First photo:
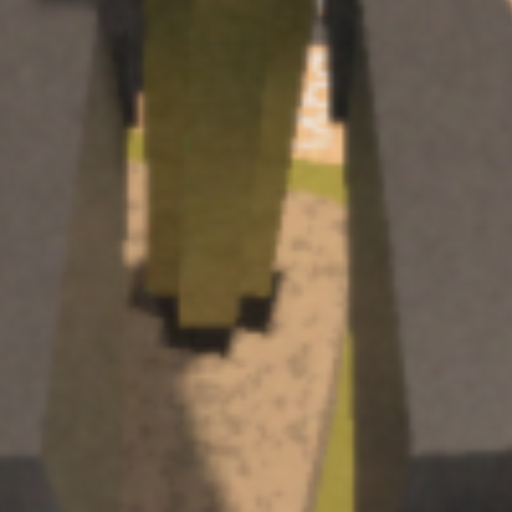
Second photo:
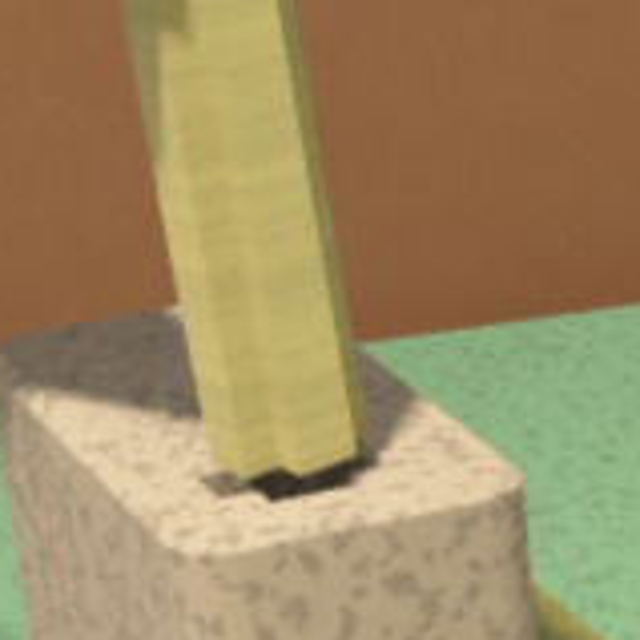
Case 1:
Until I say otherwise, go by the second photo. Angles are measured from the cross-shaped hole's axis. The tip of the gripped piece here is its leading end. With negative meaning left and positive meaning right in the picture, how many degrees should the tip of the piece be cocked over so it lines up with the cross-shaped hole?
-4°
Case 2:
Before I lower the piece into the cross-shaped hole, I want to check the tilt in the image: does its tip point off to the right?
Yes
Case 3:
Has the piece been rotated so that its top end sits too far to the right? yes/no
no
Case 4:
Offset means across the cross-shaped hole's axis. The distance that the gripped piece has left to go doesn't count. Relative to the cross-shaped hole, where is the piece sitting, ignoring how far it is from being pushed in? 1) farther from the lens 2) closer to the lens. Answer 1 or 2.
2
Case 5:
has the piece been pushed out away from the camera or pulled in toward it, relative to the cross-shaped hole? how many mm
pulled in toward the camera, 1 mm
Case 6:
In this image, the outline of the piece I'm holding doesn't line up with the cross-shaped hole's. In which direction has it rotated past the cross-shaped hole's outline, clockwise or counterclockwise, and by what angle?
Counterclockwise, 12°.
